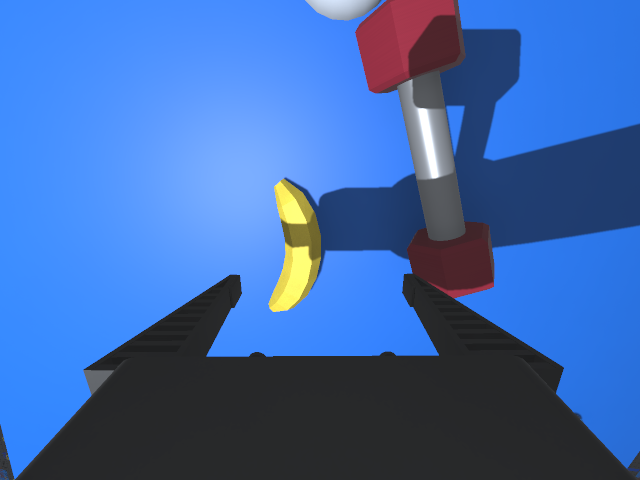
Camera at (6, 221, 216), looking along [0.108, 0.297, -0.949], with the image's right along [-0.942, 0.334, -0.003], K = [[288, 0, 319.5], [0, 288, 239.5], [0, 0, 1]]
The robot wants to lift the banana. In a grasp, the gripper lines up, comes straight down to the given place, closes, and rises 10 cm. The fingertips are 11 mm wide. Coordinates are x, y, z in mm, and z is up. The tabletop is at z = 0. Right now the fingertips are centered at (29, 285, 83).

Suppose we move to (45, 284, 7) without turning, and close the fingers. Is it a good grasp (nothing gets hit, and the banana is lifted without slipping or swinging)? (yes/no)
yes
